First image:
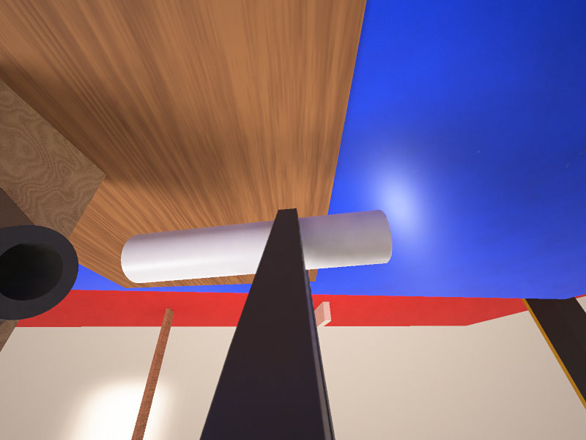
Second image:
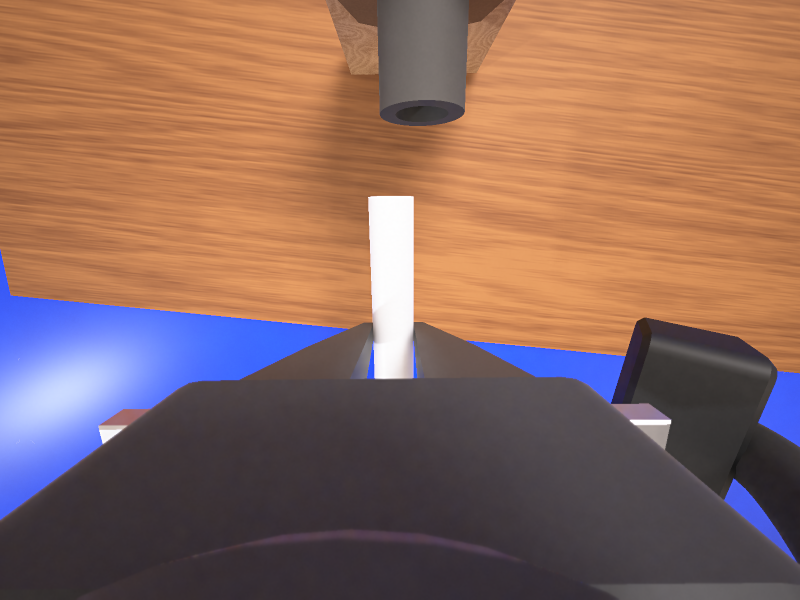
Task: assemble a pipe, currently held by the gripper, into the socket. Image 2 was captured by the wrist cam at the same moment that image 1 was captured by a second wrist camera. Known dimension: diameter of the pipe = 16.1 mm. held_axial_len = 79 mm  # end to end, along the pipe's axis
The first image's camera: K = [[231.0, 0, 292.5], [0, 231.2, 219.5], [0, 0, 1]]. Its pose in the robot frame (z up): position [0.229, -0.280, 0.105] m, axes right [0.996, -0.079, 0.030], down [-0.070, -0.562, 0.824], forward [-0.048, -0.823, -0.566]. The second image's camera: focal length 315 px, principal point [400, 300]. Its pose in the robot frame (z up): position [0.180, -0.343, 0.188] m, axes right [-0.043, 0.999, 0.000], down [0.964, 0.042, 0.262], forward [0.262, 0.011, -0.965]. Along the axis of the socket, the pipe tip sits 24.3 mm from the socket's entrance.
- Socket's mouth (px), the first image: [32, 270]
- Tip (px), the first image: [141, 258]
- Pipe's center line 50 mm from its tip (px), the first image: [289, 244]
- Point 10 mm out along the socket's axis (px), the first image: [62, 267]
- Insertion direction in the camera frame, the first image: [-0.99, 0.10, 0.09]
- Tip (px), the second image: [390, 197]
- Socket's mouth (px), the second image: [421, 114]
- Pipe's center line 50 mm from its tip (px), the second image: [393, 329]
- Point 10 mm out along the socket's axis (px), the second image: [421, 149]
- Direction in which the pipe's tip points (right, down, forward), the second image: [-0.01, -0.96, -0.26]
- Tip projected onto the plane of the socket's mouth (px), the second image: [389, 120]
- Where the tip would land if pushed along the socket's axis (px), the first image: [75, 264]
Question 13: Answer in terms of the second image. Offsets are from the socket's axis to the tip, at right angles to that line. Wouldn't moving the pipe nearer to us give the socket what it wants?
Yes
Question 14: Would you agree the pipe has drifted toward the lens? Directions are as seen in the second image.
No
